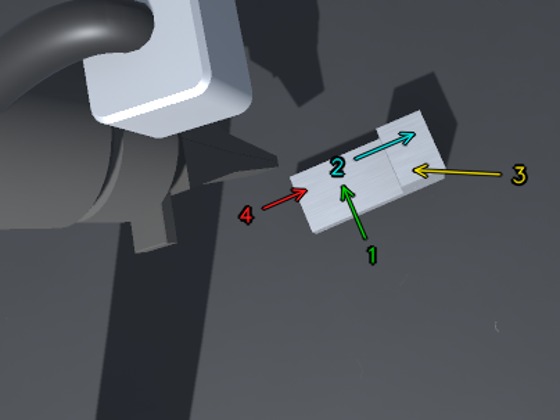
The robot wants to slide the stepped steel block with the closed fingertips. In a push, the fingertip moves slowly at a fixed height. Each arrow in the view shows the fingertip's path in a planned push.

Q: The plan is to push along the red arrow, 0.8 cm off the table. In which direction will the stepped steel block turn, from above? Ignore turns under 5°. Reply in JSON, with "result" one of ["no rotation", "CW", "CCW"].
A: {"result": "no rotation"}
